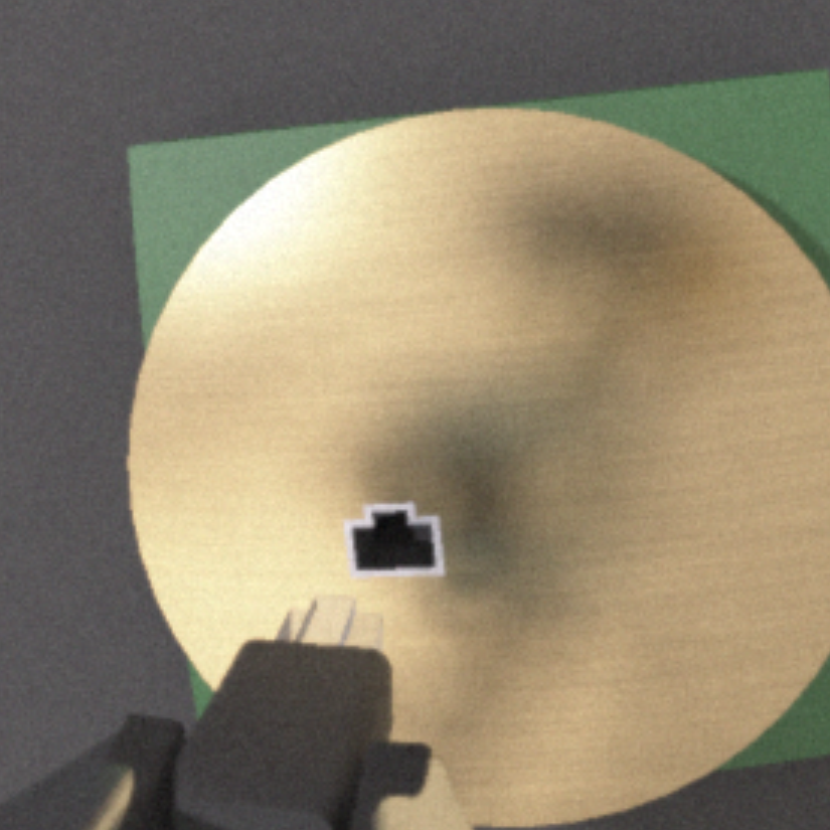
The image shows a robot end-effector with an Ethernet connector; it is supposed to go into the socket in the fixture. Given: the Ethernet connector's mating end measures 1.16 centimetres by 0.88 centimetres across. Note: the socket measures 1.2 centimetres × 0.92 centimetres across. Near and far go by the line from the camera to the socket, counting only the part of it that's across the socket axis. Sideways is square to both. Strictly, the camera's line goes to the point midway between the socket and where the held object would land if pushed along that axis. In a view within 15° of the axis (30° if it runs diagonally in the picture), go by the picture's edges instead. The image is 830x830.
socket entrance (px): (393, 547)
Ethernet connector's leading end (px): (337, 632)
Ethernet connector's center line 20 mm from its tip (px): (307, 710)
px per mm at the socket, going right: 6.9
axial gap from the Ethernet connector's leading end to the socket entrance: 2.52 cm
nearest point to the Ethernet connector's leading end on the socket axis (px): (357, 606)
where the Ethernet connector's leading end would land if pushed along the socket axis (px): (376, 570)
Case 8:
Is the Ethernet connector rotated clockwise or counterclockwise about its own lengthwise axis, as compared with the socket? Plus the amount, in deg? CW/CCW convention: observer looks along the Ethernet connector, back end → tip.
7 degrees clockwise
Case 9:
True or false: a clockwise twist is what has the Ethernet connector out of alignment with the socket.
True
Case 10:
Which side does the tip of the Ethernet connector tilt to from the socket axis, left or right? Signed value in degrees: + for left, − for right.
+5
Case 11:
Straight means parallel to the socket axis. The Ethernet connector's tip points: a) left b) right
a
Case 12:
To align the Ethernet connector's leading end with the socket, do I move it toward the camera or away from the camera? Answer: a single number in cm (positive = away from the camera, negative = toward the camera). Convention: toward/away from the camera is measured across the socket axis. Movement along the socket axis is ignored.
-0.46
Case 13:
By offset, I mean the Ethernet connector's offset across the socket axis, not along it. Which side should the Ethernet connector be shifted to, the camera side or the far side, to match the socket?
The camera side, 4.6 mm.
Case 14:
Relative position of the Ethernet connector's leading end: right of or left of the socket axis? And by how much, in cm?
0.04 cm left
